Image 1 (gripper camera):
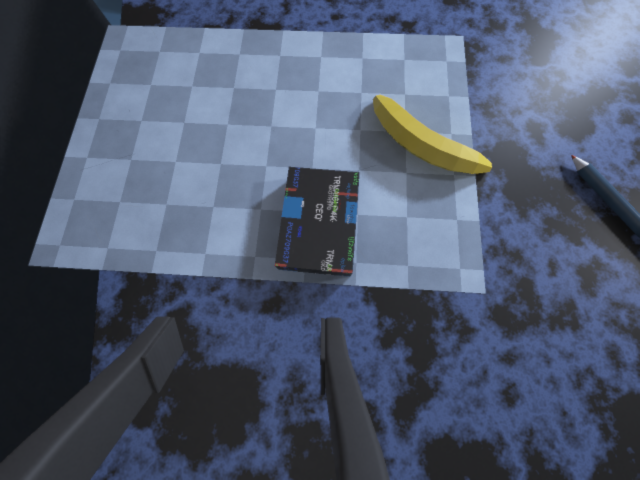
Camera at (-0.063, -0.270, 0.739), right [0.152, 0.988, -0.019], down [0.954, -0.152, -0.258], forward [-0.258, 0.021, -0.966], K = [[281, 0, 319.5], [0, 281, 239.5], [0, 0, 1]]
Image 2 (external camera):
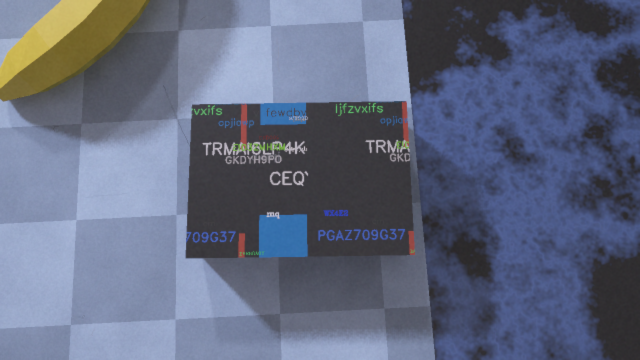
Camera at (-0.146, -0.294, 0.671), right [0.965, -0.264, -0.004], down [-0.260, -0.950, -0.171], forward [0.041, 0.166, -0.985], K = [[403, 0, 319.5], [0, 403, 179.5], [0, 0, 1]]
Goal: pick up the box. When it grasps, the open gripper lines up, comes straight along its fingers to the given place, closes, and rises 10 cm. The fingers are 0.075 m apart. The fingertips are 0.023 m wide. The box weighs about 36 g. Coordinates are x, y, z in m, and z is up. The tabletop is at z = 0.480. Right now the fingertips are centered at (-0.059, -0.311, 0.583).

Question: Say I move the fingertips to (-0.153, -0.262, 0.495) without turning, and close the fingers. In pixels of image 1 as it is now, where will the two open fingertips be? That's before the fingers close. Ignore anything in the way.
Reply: (278, 213) and (359, 213)

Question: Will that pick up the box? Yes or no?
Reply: Yes
